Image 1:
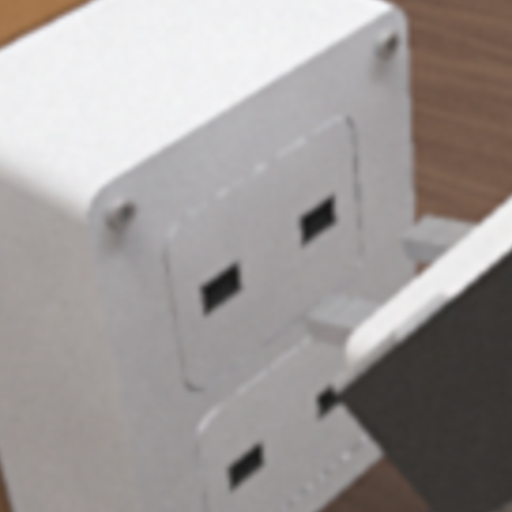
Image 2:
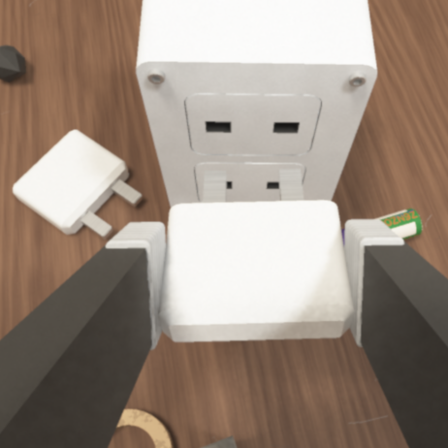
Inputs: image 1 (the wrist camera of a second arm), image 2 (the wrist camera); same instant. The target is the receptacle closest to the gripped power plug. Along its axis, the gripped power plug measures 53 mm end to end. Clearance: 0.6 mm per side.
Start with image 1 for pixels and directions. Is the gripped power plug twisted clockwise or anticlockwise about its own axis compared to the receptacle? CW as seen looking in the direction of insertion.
anticlockwise

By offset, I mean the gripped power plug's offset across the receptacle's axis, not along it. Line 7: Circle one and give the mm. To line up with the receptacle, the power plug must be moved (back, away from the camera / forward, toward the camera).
Back, away from the camera, 5 mm

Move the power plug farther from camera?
Yes

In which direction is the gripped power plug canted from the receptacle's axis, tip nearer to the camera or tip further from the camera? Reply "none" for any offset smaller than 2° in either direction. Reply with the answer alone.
further

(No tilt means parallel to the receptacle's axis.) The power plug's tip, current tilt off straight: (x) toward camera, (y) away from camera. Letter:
y

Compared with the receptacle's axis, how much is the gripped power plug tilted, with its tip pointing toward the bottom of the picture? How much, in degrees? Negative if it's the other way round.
10

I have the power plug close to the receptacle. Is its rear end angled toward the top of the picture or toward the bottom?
Top

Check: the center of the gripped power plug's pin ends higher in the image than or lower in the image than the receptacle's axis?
higher

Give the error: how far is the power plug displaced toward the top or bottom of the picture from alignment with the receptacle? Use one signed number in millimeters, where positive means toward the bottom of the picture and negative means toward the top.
-4 mm
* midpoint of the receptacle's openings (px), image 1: (271, 253)
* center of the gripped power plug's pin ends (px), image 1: (367, 275)
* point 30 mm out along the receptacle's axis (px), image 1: (418, 328)
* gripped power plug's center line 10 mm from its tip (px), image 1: (416, 286)
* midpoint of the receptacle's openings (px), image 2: (252, 127)
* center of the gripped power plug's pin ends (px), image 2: (252, 173)
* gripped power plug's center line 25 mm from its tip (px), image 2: (254, 238)
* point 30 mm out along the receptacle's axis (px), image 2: (253, 210)
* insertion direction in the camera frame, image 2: [-0.02, -0.92, 0.39]
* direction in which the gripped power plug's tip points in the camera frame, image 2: [-0.03, -0.78, 0.63]
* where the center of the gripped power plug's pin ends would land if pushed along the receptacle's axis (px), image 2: (251, 116)
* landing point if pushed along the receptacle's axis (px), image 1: (265, 224)
